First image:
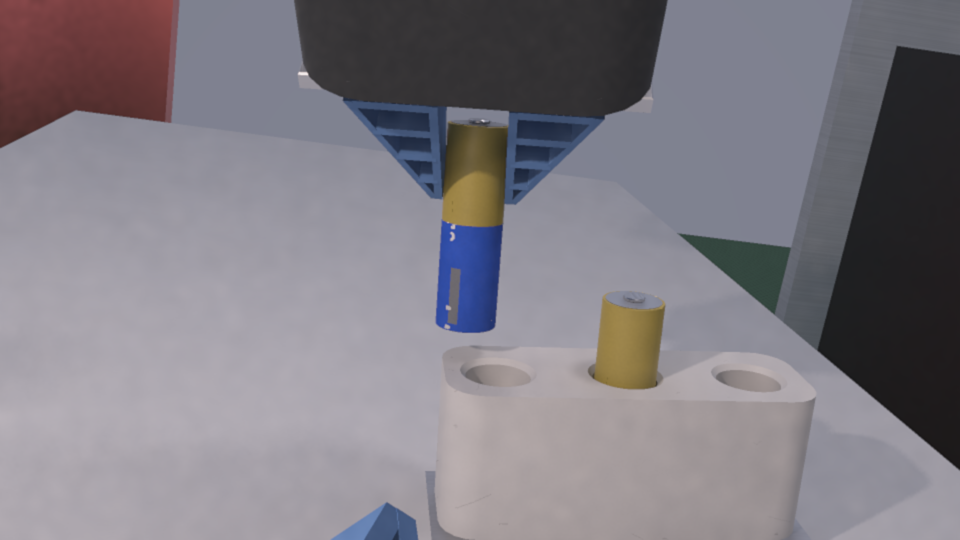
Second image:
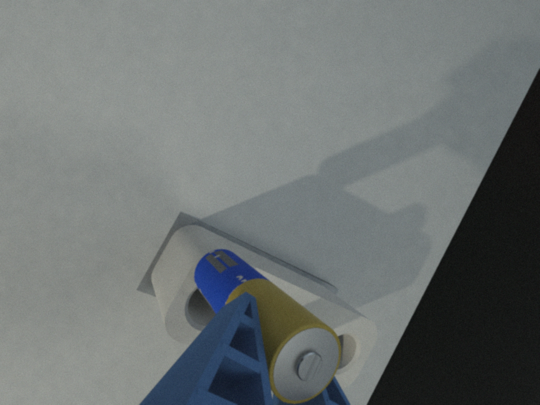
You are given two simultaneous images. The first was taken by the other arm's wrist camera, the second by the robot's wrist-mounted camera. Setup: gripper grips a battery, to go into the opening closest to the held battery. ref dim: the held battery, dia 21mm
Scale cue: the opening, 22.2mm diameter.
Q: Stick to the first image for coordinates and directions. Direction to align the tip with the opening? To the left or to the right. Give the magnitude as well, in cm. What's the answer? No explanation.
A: 1.24 cm right
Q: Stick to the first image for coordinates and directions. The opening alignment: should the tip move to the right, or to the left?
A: Right
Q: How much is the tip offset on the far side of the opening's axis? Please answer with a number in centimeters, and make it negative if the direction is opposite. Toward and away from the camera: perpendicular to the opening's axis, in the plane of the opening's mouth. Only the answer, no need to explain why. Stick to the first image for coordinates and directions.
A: 1.57
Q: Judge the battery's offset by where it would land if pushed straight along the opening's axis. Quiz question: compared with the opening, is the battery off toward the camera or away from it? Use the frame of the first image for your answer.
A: Away from it
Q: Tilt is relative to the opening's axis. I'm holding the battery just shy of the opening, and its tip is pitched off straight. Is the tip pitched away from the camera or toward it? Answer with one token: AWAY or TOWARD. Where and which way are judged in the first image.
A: TOWARD
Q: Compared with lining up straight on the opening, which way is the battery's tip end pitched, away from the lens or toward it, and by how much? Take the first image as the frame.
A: Toward the lens, 3°
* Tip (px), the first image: (465, 324)
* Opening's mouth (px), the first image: (498, 371)
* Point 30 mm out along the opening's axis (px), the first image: (504, 286)
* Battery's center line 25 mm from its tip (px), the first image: (470, 255)
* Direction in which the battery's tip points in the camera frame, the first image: [-0.07, 0.97, 0.23]
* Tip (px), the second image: (218, 272)
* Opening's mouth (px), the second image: (212, 305)
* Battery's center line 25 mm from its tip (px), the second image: (240, 295)
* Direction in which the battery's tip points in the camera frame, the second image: [-0.44, -0.15, 0.88]
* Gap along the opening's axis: 1.03 cm
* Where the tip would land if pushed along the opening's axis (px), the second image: (212, 264)
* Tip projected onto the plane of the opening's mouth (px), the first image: (463, 352)
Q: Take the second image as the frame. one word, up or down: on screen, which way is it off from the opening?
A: up
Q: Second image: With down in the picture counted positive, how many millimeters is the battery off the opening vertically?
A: -20.0 mm
